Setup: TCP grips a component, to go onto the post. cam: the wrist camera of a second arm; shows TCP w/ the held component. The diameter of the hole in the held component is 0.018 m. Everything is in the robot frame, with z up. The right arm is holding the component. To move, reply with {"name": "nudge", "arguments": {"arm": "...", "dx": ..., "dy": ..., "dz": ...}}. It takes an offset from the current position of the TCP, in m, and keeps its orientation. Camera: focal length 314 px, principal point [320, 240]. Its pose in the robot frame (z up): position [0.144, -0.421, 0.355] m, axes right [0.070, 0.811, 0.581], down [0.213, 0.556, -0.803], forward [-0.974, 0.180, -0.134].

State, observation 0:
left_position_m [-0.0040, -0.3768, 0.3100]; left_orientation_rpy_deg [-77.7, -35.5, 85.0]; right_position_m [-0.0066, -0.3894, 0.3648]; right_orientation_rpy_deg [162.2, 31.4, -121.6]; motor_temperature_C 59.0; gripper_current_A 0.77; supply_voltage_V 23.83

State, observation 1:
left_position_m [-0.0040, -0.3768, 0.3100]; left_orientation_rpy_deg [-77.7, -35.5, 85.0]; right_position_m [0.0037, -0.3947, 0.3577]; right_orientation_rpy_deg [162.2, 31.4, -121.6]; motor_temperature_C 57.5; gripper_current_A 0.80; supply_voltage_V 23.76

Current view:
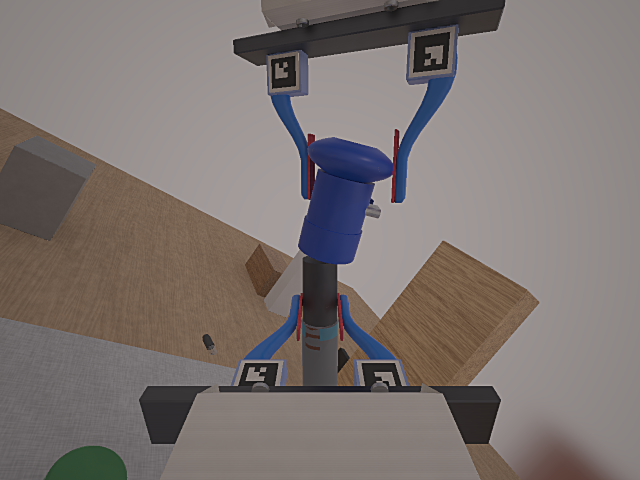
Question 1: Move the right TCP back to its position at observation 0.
{"name": "nudge", "arguments": {"arm": "right", "dx": -0.0103, "dy": 0.0053, "dz": 0.0071}}
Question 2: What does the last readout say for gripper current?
0.80 A
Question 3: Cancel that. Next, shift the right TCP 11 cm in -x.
{"name": "nudge", "arguments": {"arm": "right", "dx": -0.1100, "dy": 0.0000, "dz": 0.0000}}
